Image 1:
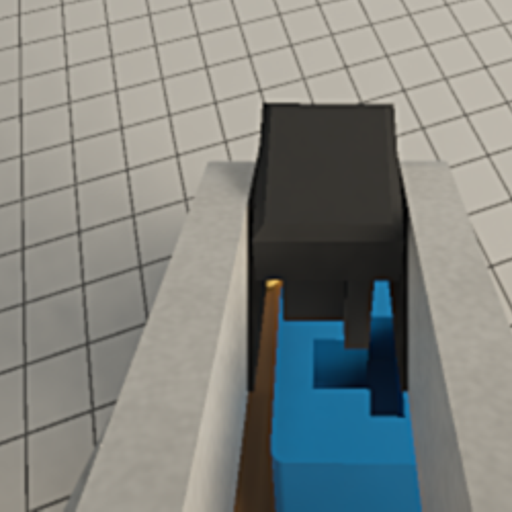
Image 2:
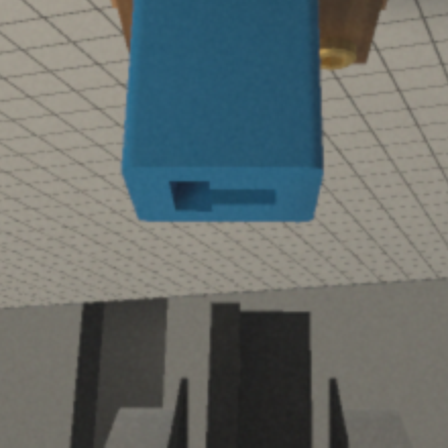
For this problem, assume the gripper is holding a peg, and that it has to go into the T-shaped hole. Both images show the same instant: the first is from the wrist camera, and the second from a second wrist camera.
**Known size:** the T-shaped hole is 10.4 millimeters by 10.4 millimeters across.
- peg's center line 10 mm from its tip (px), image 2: (260, 432)
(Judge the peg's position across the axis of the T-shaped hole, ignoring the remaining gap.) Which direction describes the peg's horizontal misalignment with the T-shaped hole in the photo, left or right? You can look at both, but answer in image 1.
Left
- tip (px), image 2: (261, 316)
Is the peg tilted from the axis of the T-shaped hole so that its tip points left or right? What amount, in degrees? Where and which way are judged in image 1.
1 degree left
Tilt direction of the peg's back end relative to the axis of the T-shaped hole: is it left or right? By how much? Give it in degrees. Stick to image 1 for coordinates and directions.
1 degree right
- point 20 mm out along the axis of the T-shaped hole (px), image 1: (360, 267)
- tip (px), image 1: (325, 301)
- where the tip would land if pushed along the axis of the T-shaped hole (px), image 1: (325, 352)
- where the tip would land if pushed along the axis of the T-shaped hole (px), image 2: (261, 200)
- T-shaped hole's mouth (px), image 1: (357, 364)
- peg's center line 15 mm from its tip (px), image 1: (326, 236)
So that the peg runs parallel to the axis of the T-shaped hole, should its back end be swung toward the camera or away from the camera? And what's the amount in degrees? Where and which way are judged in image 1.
6 degrees away
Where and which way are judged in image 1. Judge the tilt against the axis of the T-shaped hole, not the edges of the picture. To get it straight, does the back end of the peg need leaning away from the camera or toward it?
Away from the camera
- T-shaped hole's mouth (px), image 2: (224, 196)
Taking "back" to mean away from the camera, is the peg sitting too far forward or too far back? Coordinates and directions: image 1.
too far back
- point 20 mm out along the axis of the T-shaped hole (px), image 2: (220, 417)
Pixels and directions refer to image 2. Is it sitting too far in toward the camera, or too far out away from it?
Too far out away from it
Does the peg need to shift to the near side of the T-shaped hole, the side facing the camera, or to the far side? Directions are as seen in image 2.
near
